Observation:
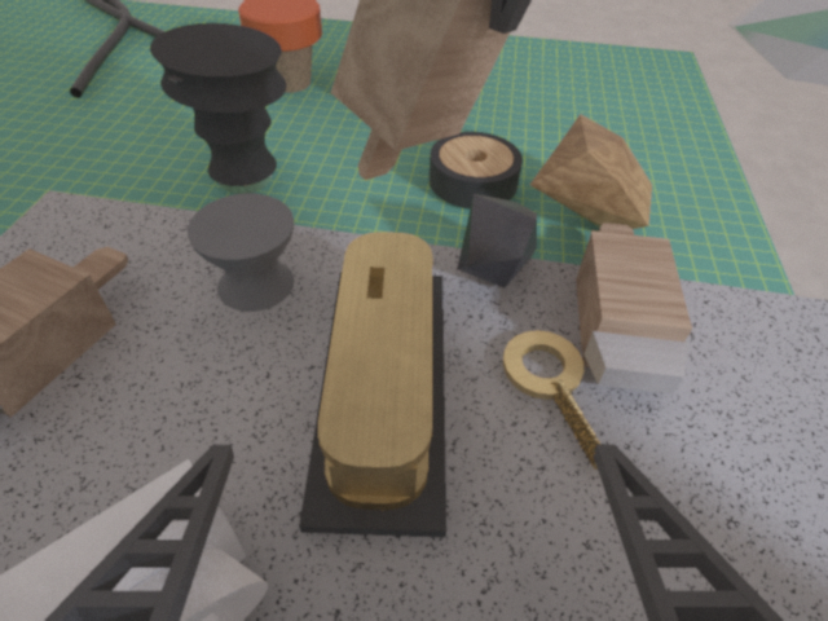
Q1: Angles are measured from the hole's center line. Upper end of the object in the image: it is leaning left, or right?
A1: right
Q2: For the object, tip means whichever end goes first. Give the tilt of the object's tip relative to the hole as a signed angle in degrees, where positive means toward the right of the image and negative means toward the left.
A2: -20°
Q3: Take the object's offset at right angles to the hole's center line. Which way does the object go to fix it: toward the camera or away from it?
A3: Toward the camera, 14 mm.
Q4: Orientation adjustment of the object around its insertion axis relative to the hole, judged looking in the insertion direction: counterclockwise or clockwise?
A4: counterclockwise
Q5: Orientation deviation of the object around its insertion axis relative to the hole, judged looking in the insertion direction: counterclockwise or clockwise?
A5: clockwise
